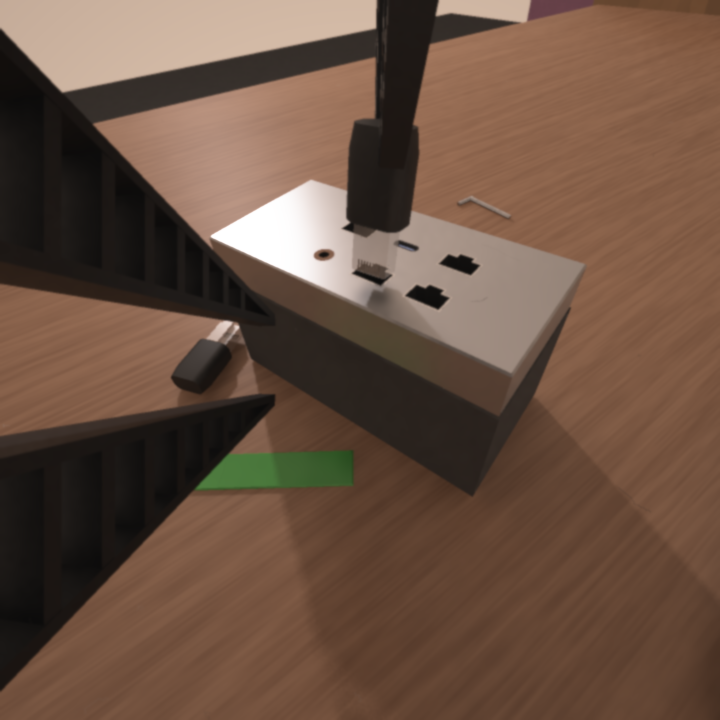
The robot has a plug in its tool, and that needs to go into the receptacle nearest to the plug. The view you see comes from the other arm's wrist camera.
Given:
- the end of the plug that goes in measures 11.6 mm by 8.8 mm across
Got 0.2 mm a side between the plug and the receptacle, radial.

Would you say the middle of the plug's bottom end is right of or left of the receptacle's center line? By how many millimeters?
right, 0.4 mm
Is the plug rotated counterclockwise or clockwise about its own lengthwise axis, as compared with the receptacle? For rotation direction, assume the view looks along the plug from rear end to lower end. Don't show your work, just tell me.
counterclockwise
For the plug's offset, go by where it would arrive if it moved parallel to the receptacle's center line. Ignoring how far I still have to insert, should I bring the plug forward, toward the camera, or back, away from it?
I should bring it back.
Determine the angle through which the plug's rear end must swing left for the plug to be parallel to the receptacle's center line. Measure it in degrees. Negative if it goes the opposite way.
6
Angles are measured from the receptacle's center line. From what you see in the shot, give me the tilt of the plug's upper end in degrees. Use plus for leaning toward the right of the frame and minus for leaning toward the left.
6°
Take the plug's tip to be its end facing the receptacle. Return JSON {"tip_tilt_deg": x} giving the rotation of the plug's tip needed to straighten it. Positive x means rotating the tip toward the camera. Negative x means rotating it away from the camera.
{"tip_tilt_deg": -9}
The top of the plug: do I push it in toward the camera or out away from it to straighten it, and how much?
In toward the camera, 9 degrees
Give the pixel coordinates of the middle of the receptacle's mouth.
(372, 274)
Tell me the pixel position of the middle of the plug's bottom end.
(373, 270)
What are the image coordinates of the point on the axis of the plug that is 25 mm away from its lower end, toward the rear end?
(380, 186)
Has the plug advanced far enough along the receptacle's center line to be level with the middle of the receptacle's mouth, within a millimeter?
no
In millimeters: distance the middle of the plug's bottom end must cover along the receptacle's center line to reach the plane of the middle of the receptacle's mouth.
5.0 mm
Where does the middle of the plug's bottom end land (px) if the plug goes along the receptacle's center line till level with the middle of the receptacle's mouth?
(373, 283)
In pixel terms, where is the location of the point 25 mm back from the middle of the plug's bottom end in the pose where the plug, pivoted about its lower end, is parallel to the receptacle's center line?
(370, 191)
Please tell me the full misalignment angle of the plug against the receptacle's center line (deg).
11°
